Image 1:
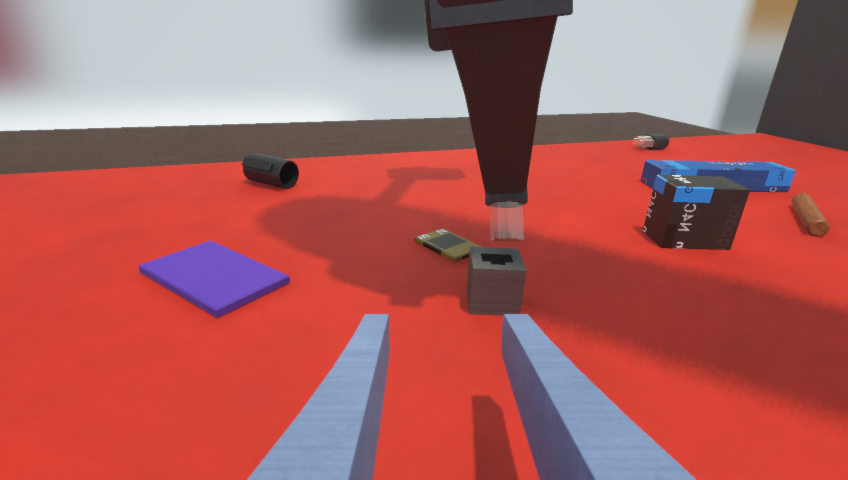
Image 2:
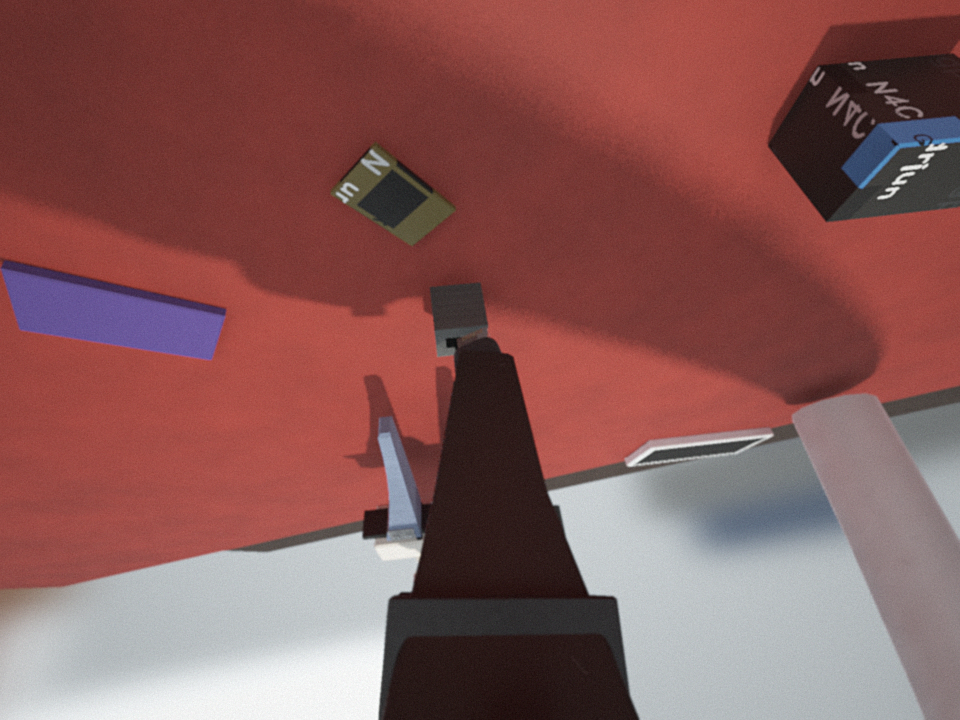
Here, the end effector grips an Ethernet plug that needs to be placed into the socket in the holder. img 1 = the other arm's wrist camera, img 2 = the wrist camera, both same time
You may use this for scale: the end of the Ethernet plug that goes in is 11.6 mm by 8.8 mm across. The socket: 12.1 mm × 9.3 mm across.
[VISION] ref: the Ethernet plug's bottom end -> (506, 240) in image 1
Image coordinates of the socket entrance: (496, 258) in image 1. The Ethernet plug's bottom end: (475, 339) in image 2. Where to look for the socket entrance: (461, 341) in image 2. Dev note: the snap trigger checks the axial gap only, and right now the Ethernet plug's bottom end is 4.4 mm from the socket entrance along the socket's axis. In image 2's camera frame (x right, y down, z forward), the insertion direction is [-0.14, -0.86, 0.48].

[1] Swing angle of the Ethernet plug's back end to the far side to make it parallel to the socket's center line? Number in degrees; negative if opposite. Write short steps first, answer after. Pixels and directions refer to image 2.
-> If it were straight, the Ethernet plug would be seen about 58° from end-on
It's seen about 25° from end-on
Its back end leans 58 - 25 = 33° to the near side, so its leading end points to the far side
So: 33

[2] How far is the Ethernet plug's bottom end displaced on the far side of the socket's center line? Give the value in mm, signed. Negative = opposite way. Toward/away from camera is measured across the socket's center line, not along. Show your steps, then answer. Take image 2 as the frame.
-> Image 2: leading end at (475, 339), socket at (461, 341)
Image 1: leading end at (506, 240), socket at (496, 258)
Let g be the gap along the axis, d the offset away from image 2's camera, and s the offset to the right in image 2
s ≈ 5.1 mm
In image 2 it looks 0.0 mm out along the axis: 0.85 g + 0.53 d - 0.01 s = 0.0
In image 1 it looks 7.5 mm out along the axis: 0.9 g - 0.42 d + 0.11 s = 7.5
Solving: g = 4.4 mm, d = -7.0 mm
So: -7.0

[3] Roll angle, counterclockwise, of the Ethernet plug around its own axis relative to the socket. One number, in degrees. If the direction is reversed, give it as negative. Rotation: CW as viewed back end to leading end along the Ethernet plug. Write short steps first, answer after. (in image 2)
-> Across its leading end, its midline runs from (460, 346) to (489, 333)
Matched to the socket, that would run from (459, 341) to (490, 338)
So it's rolled about 21° counterclockwise
So: 21

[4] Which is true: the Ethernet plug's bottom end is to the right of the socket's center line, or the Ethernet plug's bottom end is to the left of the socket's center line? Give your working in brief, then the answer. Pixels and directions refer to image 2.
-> Leading end at (475, 339), socket at (461, 341)
Gap along the axis ≈ 4.4 mm
Pushed straight in, it lands at (473, 329)
Its miss has a component of 13.5 px right
Scale that way ≈ 2.65 px/mm
Offset = 13.5 / 2.65 = 5.1 mm
So: Right
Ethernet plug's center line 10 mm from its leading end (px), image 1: (506, 216)
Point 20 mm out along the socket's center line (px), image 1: (502, 210)
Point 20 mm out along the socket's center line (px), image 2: (468, 388)
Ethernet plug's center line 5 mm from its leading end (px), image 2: (476, 345)
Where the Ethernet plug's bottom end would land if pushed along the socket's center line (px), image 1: (505, 250)

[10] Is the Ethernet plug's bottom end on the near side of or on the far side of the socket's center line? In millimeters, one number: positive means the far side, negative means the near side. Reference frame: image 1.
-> 8.1

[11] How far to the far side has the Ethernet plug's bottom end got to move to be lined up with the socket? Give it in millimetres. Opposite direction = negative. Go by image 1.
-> -8.1
